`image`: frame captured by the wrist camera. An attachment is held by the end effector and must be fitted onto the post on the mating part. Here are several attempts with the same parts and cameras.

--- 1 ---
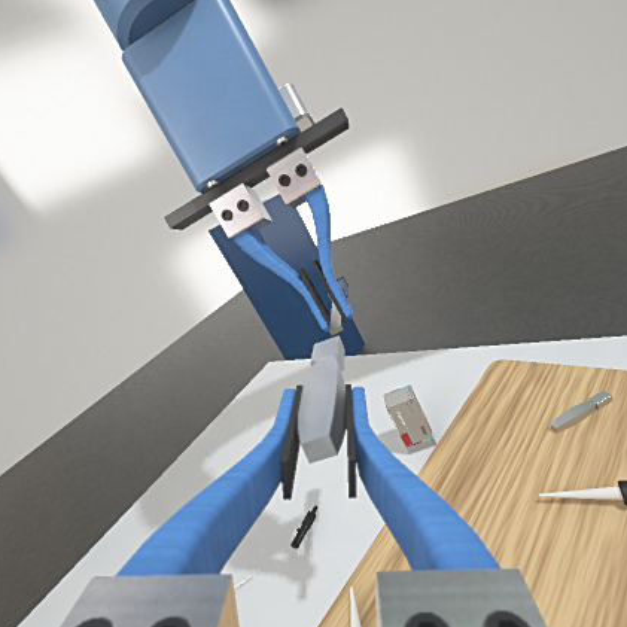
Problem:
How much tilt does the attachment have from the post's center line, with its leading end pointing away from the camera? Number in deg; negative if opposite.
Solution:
0
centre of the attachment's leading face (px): (329,347)
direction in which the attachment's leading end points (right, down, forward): [0.02, -0.25, 0.97]

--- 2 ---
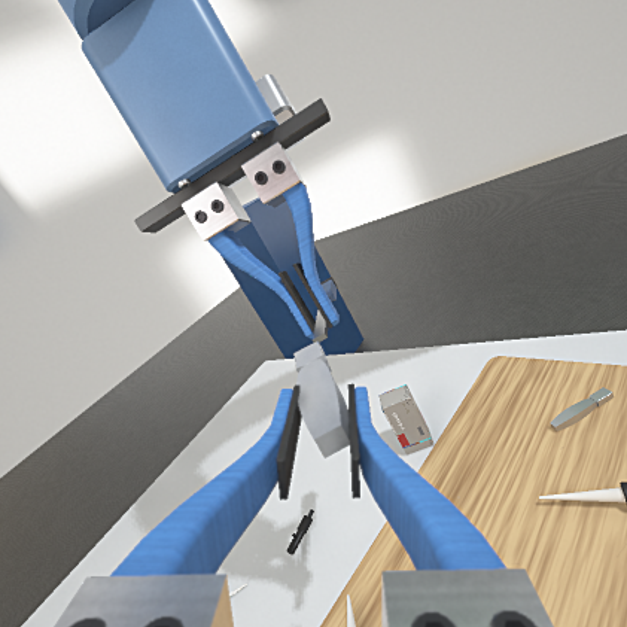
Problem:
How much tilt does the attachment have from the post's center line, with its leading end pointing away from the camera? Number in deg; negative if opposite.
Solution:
6
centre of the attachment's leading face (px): (309,354)
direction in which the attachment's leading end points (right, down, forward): [-0.15, -0.18, 0.97]

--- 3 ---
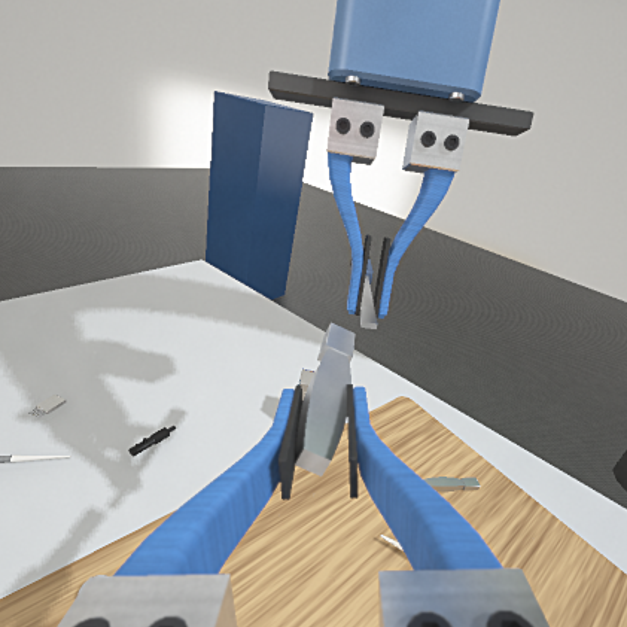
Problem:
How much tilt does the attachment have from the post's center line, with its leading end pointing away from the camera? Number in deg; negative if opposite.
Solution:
-2
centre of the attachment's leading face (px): (339,335)
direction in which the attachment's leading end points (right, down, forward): [0.10, -0.38, 0.92]

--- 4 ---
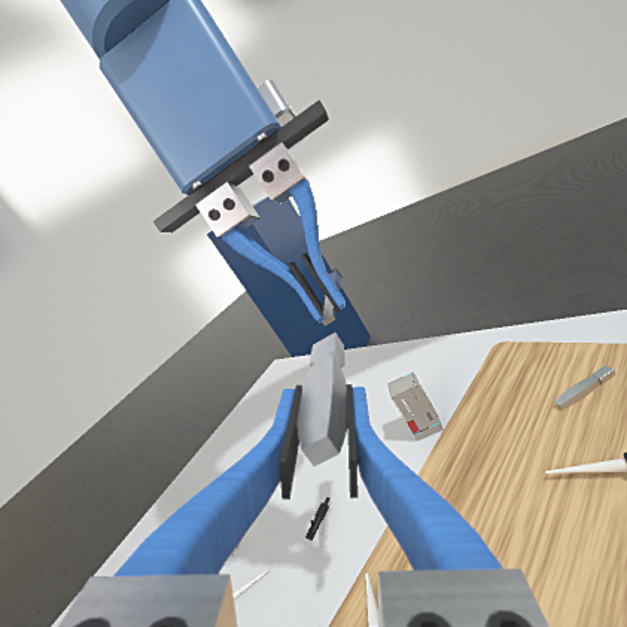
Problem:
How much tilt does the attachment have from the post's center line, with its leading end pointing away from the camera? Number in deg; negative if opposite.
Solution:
0
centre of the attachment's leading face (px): (328,345)
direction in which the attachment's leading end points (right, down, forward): [0.01, -0.27, 0.96]

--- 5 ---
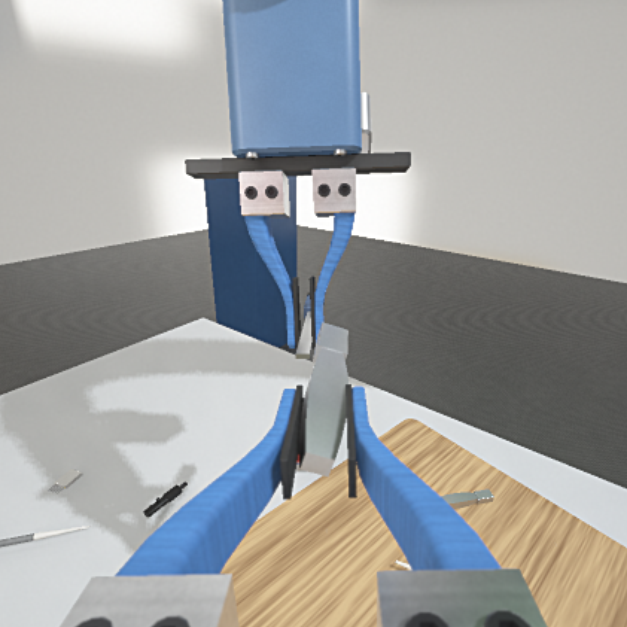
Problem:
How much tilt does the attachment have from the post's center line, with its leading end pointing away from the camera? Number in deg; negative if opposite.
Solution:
-8
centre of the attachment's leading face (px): (332,333)
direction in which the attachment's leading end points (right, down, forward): [0.04, -0.40, 0.92]

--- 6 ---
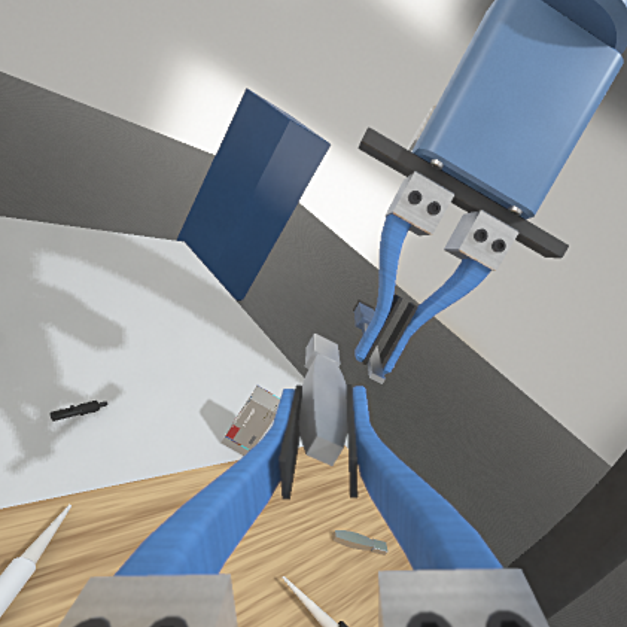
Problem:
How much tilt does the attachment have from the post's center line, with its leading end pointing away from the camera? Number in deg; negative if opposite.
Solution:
0
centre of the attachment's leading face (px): (322,346)
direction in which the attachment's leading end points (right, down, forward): [-0.05, -0.27, 0.96]

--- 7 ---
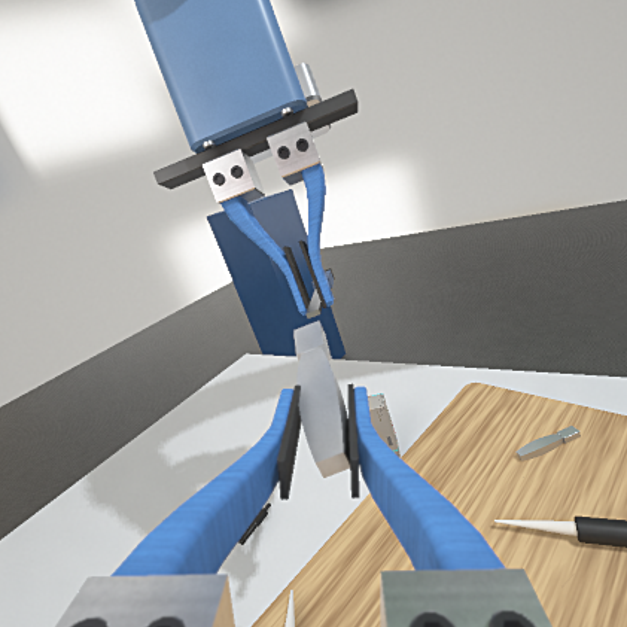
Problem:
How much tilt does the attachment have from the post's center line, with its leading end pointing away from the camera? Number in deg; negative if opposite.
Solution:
-8
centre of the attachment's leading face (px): (309,332)
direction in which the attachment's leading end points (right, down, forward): [-0.15, -0.41, 0.90]

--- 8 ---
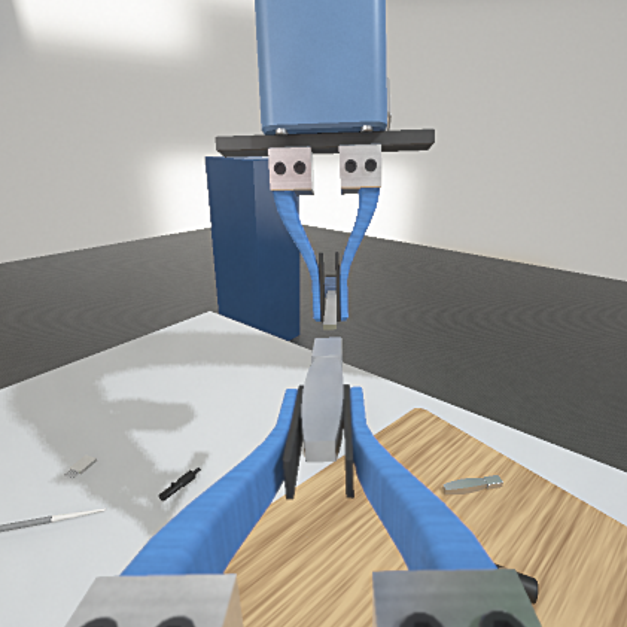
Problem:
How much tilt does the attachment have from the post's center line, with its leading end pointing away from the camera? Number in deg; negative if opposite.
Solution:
0
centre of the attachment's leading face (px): (328,345)
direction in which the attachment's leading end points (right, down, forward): [0.01, -0.27, 0.96]
